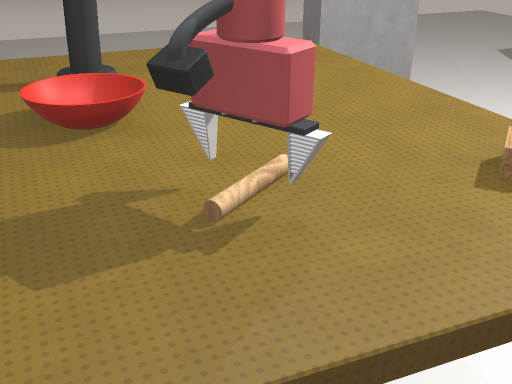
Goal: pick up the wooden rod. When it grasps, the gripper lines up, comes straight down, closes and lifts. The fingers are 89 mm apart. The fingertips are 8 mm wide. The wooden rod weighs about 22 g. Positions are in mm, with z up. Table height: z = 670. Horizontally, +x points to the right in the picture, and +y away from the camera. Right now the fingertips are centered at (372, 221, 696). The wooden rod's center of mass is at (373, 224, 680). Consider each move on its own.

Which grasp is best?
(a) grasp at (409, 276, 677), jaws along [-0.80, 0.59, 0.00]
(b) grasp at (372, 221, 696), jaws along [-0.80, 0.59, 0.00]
(a)
